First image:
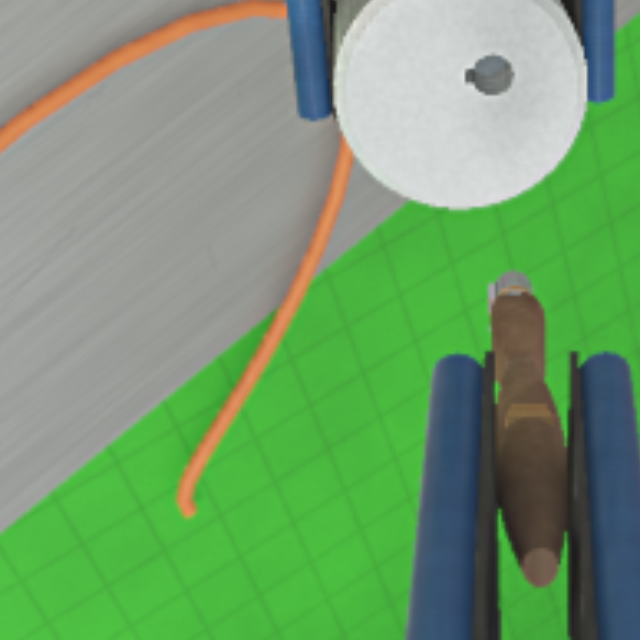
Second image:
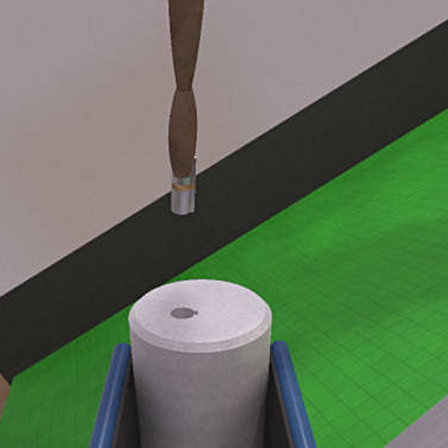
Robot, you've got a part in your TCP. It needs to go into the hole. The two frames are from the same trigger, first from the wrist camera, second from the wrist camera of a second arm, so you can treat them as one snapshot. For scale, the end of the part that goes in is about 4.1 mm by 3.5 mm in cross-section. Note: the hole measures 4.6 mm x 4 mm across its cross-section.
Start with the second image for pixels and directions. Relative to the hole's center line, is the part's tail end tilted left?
no
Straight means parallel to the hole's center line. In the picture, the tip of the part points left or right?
left
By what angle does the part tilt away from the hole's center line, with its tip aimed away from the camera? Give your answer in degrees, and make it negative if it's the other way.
5
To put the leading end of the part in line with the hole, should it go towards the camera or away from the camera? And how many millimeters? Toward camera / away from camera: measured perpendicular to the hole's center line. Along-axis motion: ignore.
17 mm towards
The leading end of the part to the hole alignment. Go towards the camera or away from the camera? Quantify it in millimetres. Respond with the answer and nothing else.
17 mm towards
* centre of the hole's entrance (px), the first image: (492, 75)
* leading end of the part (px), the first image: (513, 288)
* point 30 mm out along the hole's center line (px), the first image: (524, 189)
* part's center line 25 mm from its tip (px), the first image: (523, 395)
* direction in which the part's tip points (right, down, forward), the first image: [-0.05, -0.37, 0.93]
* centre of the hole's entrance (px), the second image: (182, 313)
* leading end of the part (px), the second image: (181, 210)
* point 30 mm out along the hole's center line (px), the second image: (175, 120)
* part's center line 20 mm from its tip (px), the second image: (184, 91)
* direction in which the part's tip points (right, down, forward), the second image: [-0.04, 0.78, 0.62]
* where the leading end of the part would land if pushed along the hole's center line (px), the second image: (183, 270)
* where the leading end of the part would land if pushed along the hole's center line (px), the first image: (502, 239)
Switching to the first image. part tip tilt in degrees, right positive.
2
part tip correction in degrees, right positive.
-2
